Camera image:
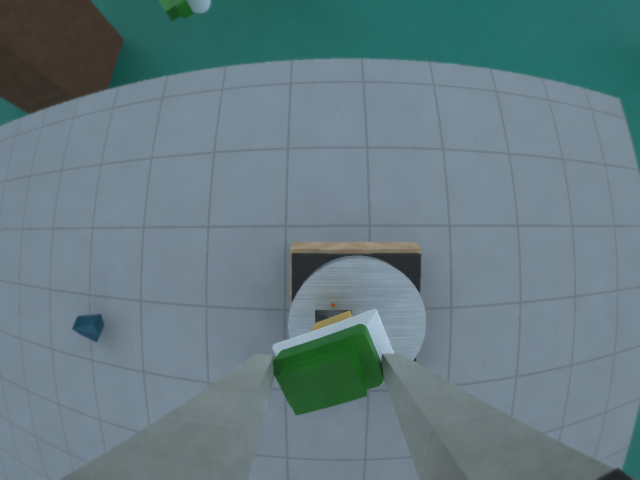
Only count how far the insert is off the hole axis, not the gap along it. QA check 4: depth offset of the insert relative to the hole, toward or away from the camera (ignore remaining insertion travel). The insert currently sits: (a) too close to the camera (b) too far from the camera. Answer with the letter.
a
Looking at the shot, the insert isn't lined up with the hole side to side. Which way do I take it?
Left
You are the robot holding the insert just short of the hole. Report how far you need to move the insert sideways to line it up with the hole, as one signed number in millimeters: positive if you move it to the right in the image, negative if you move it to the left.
-3.5 mm
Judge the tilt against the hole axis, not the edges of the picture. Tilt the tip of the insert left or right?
Left
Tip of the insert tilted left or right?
Right
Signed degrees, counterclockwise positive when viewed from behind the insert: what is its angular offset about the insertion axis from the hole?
+23
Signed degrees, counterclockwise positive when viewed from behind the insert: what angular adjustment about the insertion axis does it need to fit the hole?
-23
